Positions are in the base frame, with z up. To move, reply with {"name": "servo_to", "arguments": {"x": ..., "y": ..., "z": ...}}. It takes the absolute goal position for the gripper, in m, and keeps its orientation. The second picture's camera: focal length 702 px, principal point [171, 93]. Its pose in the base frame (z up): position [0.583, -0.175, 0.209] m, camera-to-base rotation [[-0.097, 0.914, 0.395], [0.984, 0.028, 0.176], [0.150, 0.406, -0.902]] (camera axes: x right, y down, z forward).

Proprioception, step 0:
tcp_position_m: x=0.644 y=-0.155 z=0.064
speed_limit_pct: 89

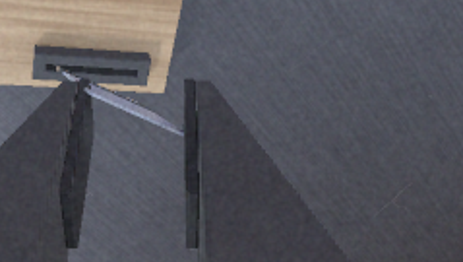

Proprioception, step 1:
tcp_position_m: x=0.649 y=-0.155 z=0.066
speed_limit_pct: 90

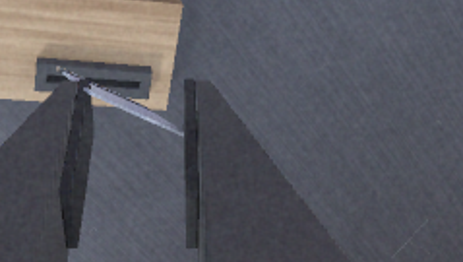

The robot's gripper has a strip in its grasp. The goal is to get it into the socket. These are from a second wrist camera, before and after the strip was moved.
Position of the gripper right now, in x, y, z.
x=0.649 y=-0.155 z=0.066
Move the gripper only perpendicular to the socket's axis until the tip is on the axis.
{"name": "servo_to", "arguments": {"x": 0.655, "y": -0.156, "z": 0.066}}
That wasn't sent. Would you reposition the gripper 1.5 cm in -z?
{"name": "servo_to", "arguments": {"x": 0.649, "y": -0.155, "z": 0.051}}
